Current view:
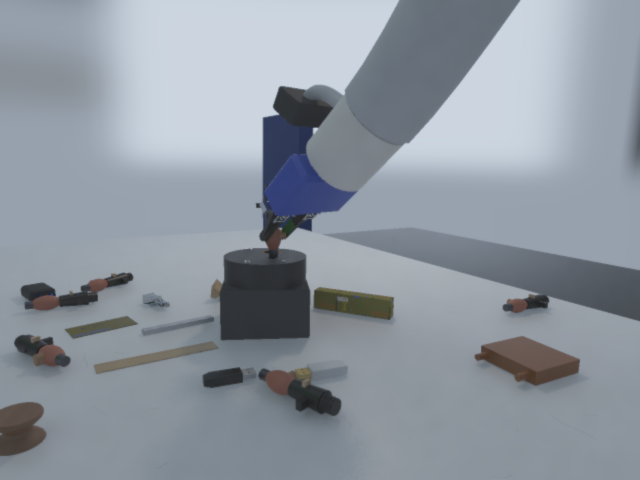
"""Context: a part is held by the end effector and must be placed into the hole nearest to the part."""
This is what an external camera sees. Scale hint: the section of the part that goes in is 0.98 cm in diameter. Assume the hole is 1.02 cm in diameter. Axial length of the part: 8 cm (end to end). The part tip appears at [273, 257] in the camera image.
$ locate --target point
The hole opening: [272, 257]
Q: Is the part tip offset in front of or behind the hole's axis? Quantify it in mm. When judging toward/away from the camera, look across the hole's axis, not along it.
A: Can't tell exactly from this view: somewhere between 9.0 mm in front and 13.0 mm behind. I'd look again from closer, or from another side.

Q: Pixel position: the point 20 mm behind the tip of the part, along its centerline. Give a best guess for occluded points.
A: [273, 239]

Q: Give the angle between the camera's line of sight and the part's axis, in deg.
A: 82.9°

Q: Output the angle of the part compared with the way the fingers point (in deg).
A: 54.4°

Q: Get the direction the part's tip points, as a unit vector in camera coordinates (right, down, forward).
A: [0.02, 1.00, 0.10]

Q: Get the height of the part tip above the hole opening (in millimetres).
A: 1.1 mm

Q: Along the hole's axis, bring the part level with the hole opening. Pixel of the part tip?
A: [273, 258]

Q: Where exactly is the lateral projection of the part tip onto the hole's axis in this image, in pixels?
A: [272, 256]
